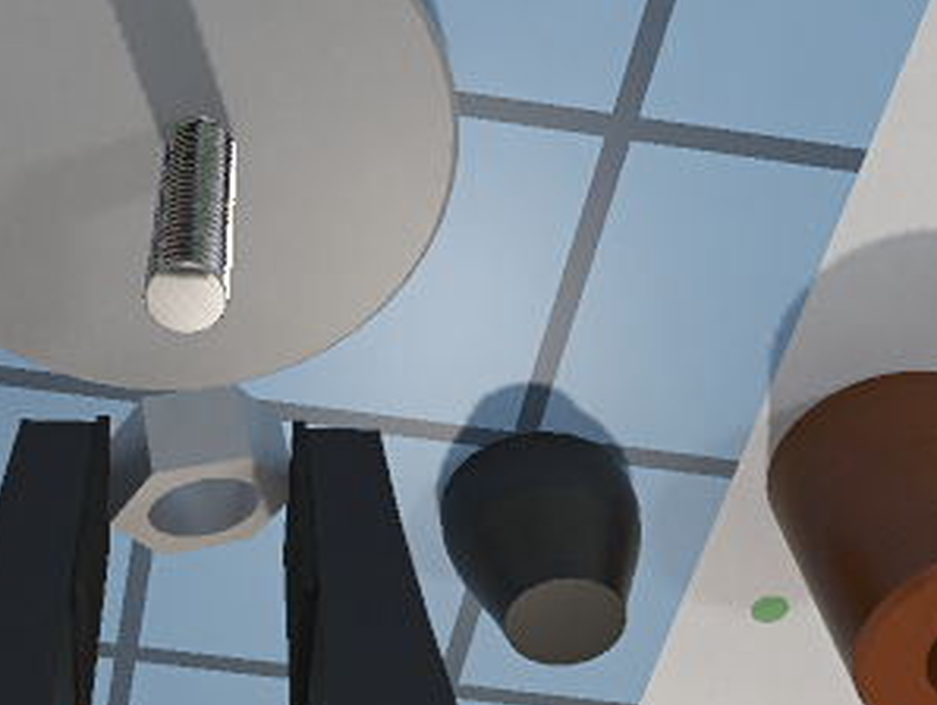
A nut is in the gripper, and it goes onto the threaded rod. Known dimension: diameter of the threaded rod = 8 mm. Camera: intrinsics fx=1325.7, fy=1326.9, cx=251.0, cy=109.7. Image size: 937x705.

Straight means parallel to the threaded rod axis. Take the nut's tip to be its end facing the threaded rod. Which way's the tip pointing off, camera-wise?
Toward the camera.
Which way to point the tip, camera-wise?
Away from the camera.
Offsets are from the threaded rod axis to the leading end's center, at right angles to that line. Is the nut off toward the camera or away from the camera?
away from the camera
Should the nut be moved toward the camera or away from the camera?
toward the camera
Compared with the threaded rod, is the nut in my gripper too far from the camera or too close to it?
It's too far from the camera.
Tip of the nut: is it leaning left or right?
Left.
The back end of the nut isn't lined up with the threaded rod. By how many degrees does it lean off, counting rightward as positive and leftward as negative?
+13°
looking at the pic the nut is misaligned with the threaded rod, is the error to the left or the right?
to the right
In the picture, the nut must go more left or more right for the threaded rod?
More left
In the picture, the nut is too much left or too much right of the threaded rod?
Too much right
